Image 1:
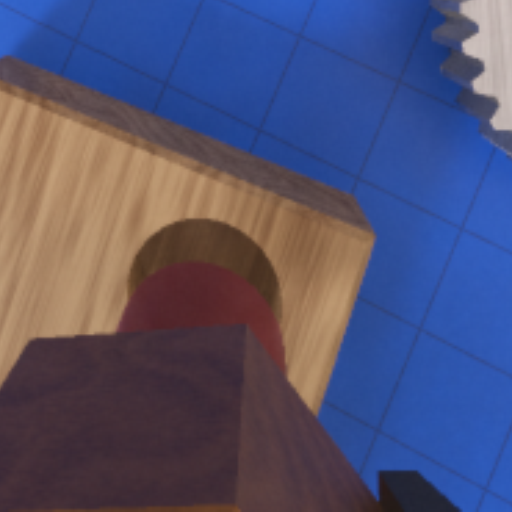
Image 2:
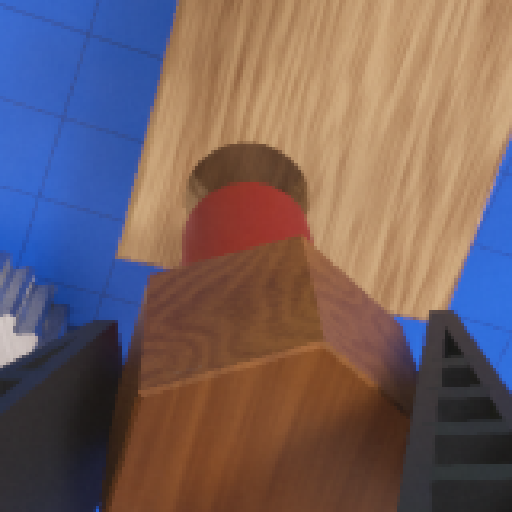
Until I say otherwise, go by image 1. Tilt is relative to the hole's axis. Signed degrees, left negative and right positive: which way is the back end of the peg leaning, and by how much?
-3°

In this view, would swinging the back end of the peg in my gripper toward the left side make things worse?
Yes
